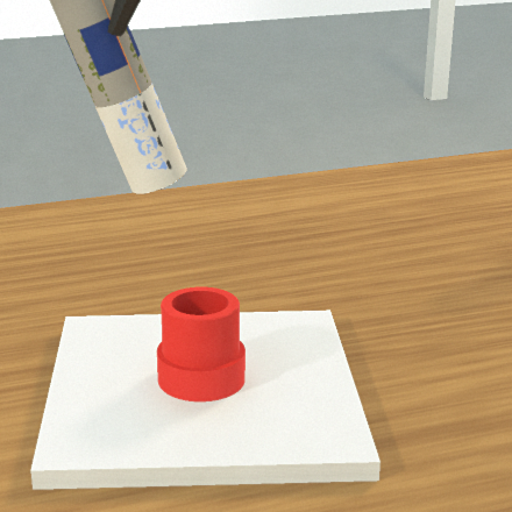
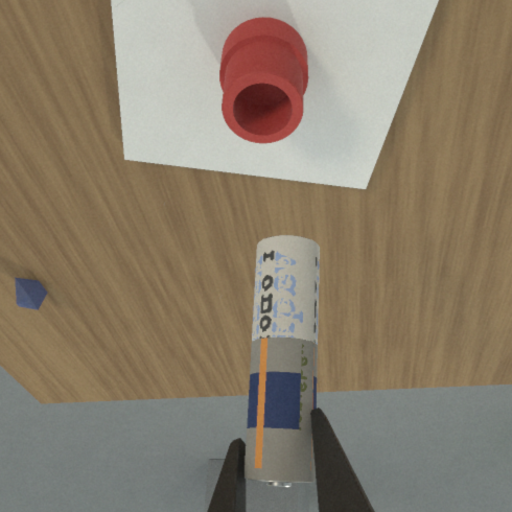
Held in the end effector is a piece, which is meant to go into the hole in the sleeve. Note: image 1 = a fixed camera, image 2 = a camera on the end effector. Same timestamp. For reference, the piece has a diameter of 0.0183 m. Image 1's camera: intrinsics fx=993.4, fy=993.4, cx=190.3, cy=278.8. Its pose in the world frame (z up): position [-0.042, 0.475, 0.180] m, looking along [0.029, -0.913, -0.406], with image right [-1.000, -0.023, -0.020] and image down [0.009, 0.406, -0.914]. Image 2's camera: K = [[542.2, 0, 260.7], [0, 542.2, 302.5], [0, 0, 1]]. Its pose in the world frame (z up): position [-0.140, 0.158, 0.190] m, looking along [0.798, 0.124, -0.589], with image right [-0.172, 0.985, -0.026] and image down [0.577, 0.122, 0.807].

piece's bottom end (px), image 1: (159, 180)
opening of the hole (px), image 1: (200, 302)
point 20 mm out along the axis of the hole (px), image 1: (199, 247)
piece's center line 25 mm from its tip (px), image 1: (128, 106)
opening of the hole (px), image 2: (262, 110)
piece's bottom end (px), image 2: (288, 246)
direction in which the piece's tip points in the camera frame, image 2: [0.05, -0.96, 0.28]
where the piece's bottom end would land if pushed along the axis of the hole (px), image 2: (287, 144)
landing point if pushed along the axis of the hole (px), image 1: (164, 317)
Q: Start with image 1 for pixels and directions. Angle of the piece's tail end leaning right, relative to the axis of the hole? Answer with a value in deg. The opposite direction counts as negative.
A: -20
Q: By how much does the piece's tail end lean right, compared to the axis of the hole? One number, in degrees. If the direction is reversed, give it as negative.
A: -20
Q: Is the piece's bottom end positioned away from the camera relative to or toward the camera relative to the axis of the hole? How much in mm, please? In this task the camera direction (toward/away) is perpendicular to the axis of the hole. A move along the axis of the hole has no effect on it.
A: 10.3 mm toward
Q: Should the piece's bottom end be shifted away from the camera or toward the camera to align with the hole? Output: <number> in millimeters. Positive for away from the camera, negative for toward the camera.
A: 10.3
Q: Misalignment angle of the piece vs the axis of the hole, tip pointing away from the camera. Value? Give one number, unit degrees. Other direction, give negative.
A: 1
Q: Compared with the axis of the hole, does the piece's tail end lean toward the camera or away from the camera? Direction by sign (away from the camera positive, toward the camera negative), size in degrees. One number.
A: -1
